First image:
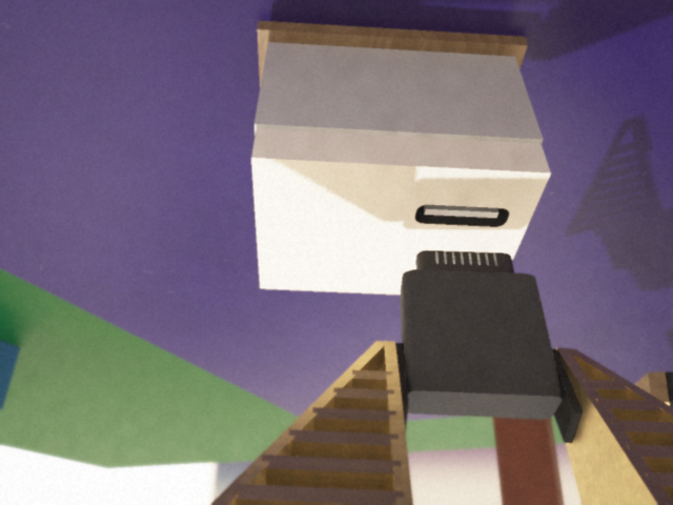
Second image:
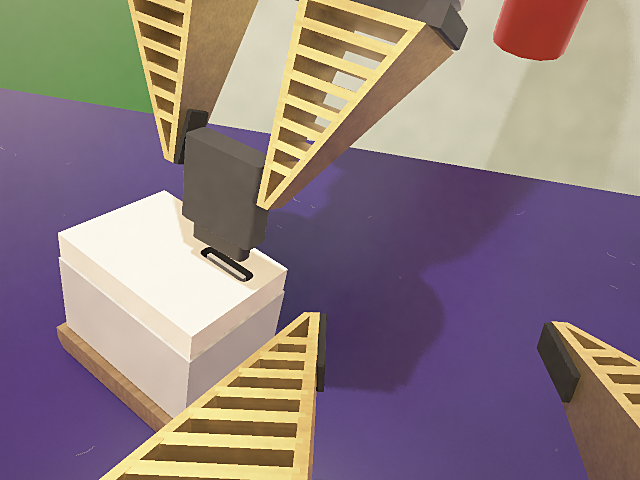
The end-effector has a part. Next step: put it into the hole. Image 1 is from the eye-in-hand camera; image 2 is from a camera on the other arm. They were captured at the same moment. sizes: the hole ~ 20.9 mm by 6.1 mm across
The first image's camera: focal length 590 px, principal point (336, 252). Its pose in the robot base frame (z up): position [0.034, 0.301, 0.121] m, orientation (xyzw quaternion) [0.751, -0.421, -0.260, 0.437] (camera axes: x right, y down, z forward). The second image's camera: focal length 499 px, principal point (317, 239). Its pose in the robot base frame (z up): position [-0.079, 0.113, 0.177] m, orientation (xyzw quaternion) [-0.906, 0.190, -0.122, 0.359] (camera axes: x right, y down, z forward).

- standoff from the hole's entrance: 9.4 mm
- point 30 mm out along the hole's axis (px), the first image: (481, 329)
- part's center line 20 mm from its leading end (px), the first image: (472, 336)
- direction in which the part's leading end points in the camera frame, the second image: [-0.19, 0.81, 0.55]
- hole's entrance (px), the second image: (226, 263)
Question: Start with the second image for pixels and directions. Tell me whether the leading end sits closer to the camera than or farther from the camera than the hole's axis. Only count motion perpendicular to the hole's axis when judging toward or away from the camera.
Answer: closer
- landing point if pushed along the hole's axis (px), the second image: (218, 268)
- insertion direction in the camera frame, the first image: [0.01, -0.76, 0.65]
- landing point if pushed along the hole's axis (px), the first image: (457, 227)
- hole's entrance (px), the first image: (461, 216)
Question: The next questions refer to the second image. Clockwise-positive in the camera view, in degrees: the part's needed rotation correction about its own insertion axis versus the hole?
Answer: 3°
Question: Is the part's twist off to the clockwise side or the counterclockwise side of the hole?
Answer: counterclockwise
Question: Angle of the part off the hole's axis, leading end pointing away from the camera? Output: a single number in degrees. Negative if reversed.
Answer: -2
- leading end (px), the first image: (462, 259)
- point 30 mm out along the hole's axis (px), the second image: (236, 187)
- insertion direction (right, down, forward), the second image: [-0.20, 0.79, 0.58]
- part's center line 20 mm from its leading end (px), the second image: (226, 191)
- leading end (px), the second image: (220, 245)
